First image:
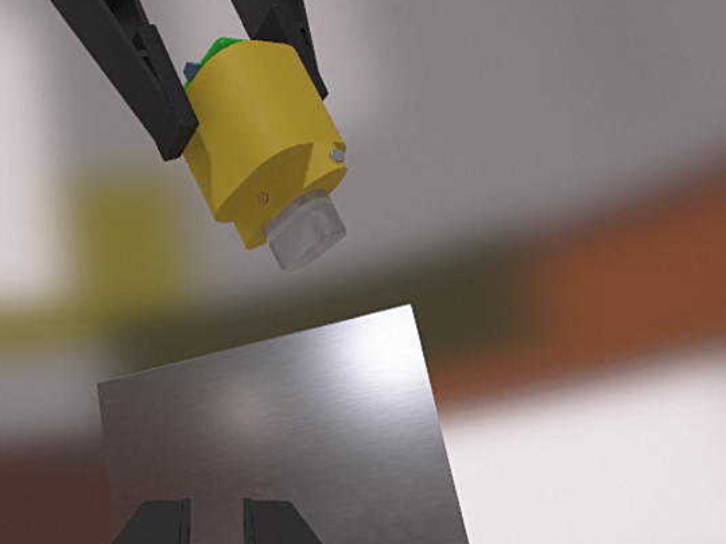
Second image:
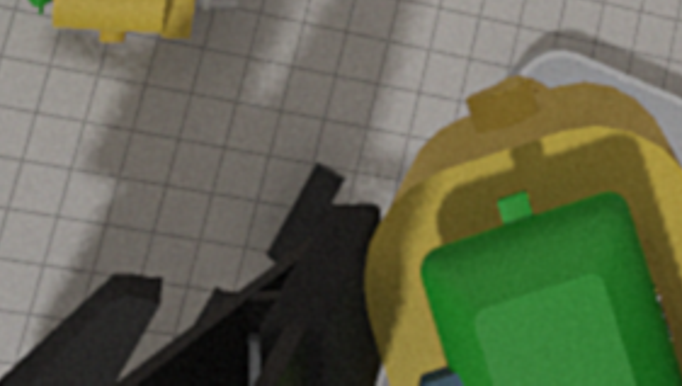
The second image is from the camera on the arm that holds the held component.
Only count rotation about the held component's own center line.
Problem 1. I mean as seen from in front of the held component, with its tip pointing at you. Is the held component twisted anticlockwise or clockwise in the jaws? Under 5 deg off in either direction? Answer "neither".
Clockwise

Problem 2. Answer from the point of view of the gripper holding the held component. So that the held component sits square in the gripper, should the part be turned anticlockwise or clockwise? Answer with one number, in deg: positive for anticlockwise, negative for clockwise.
-17

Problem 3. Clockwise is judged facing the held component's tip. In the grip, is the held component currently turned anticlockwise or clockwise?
Clockwise
